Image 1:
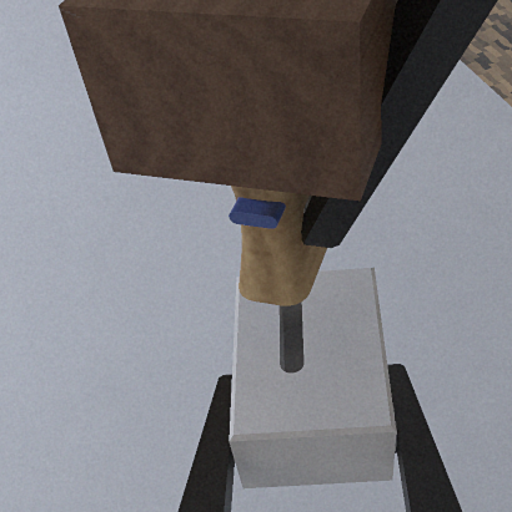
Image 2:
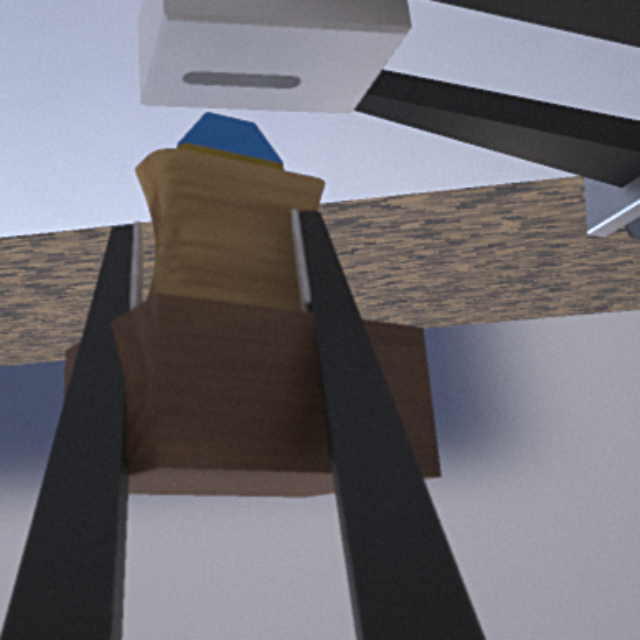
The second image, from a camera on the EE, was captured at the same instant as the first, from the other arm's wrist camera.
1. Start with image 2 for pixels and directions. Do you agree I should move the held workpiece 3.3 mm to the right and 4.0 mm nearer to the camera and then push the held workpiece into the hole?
No. That move goes the wrong way. Roll the held workpiece 18° anticlockwise, as seen from its back end. Move the held workpiece 3.3 mm to the right and 4.0 mm further from the camera. Then slide it straight in.
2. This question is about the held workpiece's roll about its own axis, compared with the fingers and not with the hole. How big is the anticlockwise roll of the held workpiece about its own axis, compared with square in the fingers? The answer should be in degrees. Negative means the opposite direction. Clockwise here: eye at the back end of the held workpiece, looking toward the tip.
-32
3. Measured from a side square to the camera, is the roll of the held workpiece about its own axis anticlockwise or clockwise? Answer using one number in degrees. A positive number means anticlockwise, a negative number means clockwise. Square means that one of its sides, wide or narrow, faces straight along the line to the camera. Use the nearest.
-31
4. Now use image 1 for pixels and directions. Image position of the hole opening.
x=291, y=329
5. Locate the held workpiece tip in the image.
x=299, y=284
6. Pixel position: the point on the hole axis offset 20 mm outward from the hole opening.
x=283, y=271
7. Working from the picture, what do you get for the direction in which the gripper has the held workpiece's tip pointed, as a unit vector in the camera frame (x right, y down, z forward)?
[0.07, 0.64, 0.77]
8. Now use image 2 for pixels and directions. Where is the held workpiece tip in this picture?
x=230, y=119
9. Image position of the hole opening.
x=242, y=80
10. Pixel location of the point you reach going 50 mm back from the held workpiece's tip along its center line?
x=239, y=355
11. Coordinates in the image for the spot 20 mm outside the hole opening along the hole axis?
x=249, y=163
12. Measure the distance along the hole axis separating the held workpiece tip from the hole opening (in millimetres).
11.3 mm
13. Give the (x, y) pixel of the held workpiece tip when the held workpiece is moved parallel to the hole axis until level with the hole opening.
x=226, y=72
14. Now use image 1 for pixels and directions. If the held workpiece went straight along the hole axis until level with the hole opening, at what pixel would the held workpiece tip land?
x=302, y=316
